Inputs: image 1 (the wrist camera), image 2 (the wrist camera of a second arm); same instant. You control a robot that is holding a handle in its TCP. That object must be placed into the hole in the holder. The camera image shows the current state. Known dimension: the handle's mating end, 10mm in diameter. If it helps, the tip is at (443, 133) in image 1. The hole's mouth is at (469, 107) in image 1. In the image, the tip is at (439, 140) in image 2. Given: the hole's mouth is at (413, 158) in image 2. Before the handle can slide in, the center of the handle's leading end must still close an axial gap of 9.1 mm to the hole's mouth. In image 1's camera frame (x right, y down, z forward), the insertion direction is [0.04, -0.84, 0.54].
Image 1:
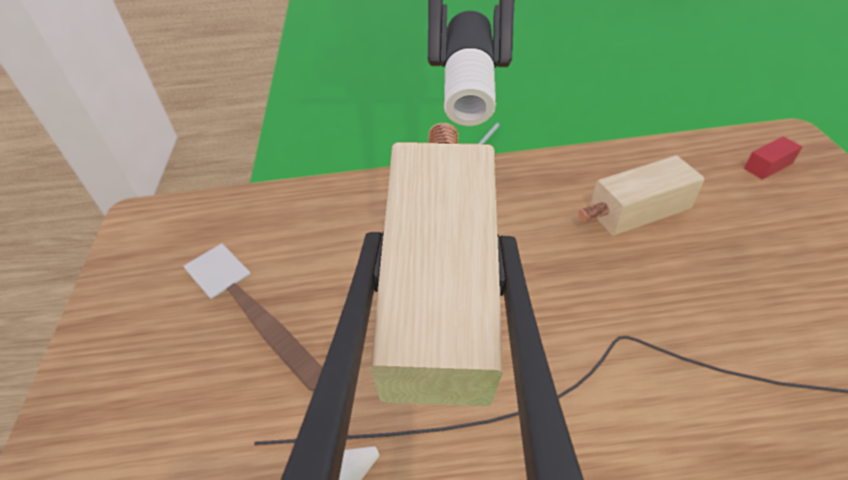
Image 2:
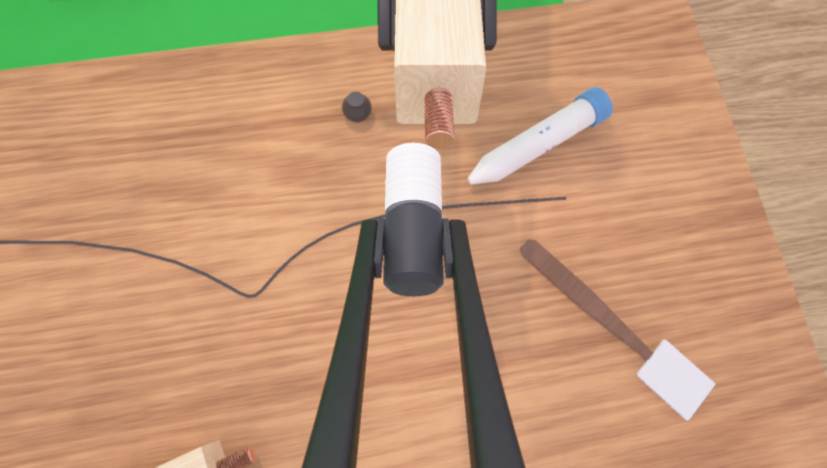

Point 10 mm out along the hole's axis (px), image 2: (413, 133)

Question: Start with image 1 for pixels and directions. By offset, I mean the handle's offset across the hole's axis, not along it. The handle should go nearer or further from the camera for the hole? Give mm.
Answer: Nearer, 3 mm.

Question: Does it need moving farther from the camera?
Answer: No.
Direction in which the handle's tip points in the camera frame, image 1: [0.04, -0.84, 0.54]
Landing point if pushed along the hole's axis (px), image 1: (444, 114)

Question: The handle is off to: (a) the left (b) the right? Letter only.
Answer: a

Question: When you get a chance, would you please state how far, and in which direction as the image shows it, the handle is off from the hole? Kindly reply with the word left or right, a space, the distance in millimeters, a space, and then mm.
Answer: left 9 mm
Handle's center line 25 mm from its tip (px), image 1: (441, 191)

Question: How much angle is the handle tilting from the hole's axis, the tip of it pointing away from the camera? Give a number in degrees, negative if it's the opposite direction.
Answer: 0
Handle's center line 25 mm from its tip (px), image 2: (438, 83)
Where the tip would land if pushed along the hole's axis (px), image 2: (440, 163)
